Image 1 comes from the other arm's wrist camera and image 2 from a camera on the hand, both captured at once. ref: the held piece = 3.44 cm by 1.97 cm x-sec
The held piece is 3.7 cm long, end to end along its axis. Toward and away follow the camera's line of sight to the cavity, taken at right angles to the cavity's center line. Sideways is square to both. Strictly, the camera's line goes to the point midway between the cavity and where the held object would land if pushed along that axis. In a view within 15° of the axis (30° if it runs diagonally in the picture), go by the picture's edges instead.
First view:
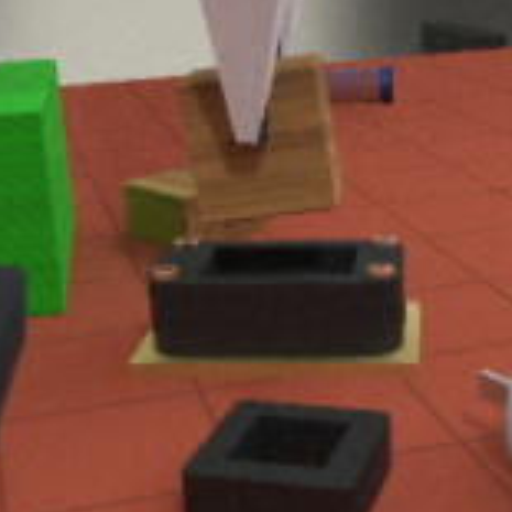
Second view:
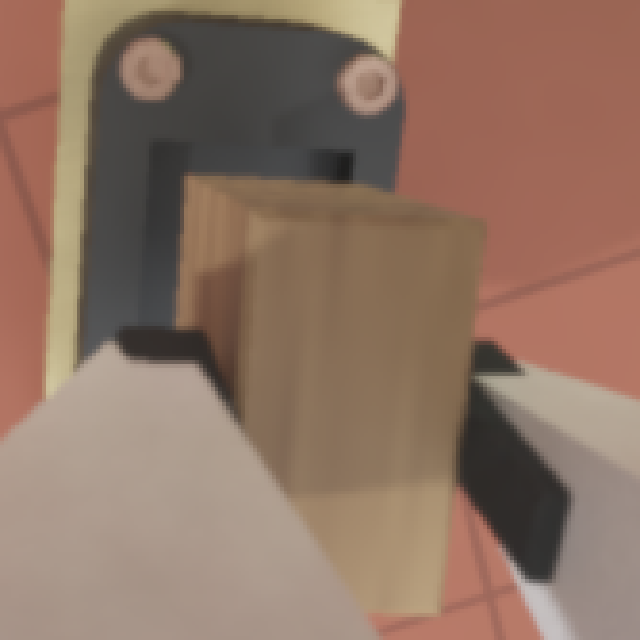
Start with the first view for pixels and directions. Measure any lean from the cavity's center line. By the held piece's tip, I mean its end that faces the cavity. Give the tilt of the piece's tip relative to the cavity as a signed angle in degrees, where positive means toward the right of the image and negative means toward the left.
+7°
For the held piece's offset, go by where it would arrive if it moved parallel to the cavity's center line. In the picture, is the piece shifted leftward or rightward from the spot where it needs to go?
It's shifted leftward.
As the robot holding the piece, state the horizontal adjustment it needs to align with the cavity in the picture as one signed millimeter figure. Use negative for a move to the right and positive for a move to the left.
-1.0 mm
